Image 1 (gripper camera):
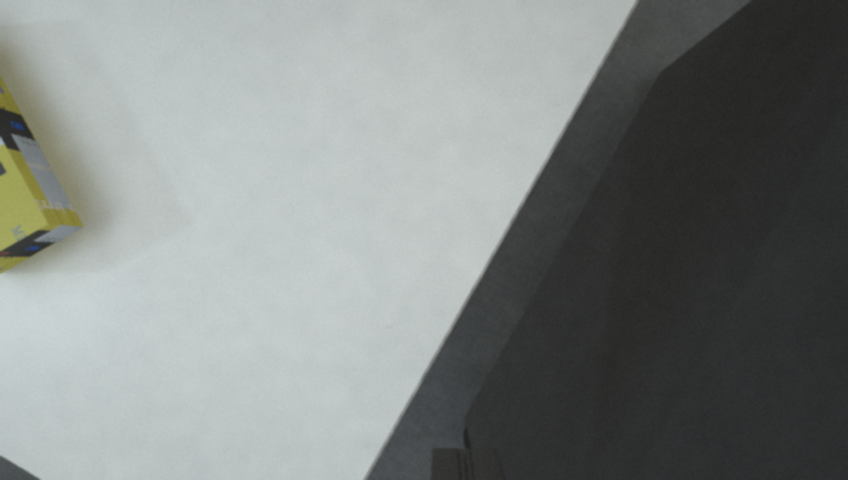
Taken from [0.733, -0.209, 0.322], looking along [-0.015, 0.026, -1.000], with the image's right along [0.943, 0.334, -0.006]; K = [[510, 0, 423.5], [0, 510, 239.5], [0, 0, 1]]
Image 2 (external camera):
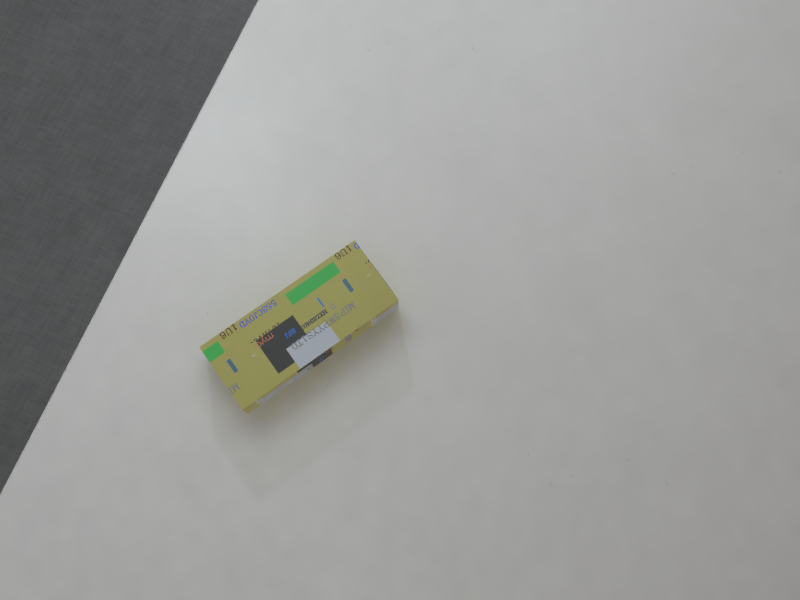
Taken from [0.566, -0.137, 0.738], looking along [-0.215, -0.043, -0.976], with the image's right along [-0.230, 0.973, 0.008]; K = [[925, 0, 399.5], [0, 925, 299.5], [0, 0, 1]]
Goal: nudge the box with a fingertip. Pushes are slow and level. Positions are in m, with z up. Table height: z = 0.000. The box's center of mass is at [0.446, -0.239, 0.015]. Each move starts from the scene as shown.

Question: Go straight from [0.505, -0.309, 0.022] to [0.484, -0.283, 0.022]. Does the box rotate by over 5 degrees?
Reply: No

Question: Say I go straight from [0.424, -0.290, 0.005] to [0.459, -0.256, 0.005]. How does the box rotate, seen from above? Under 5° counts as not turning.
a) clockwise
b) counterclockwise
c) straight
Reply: b
